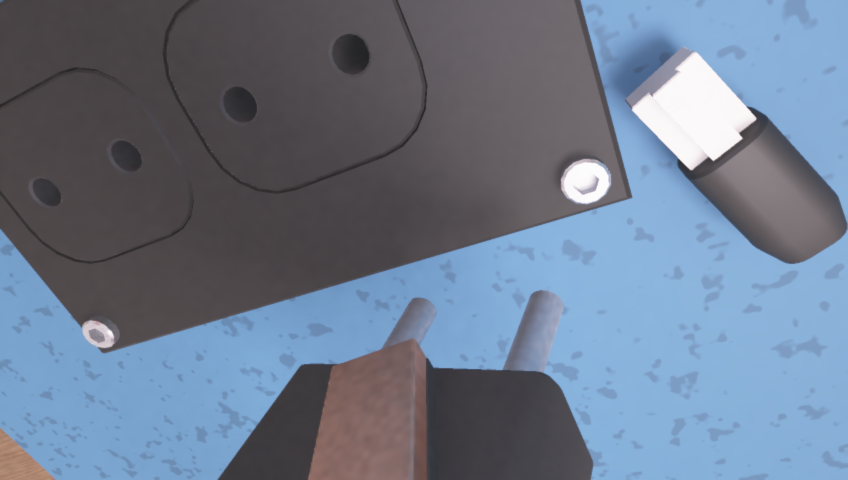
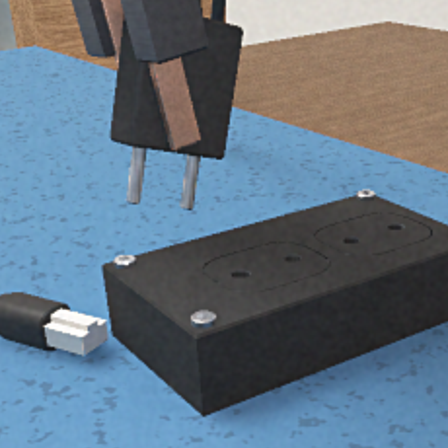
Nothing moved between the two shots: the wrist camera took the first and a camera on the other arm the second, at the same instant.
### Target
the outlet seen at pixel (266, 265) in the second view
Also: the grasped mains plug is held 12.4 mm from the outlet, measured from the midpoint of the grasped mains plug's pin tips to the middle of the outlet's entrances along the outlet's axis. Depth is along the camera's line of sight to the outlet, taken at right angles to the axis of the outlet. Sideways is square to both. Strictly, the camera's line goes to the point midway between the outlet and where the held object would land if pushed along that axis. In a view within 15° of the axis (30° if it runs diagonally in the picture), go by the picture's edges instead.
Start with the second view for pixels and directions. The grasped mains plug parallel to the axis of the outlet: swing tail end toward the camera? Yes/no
yes
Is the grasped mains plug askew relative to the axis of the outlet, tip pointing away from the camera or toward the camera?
toward
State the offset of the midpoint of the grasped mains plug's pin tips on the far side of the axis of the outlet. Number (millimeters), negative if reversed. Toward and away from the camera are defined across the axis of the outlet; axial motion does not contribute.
23.5
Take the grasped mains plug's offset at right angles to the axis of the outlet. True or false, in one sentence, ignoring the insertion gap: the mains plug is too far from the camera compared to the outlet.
True, it is too far from the camera.
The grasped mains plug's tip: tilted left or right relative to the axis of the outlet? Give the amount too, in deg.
left, 13.1°
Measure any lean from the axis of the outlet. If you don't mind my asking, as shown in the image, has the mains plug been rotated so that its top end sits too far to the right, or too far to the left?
Its top end sits 13.1° too far to the right.
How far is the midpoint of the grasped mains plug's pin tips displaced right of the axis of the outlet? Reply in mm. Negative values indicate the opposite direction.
-31.5
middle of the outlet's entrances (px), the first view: (292, 81)
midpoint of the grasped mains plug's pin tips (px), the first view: (481, 303)
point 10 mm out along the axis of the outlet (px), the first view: (262, 96)
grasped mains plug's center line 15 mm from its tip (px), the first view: (440, 390)
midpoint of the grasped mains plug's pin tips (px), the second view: (160, 206)
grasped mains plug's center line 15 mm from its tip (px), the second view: (166, 158)
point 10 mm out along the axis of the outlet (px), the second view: (265, 234)
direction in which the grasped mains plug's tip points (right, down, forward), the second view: [-0.18, 0.95, 0.27]
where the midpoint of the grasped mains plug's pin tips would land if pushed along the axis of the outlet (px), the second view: (164, 242)
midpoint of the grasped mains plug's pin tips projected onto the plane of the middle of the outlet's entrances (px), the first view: (485, 259)
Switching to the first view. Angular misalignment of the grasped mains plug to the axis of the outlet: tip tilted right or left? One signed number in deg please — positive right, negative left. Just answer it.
6.4
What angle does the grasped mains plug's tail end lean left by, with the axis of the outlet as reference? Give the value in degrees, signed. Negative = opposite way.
6.4
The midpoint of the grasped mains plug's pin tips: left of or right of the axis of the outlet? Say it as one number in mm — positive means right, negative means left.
38.3
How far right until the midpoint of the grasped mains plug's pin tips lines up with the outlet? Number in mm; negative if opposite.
-38.3
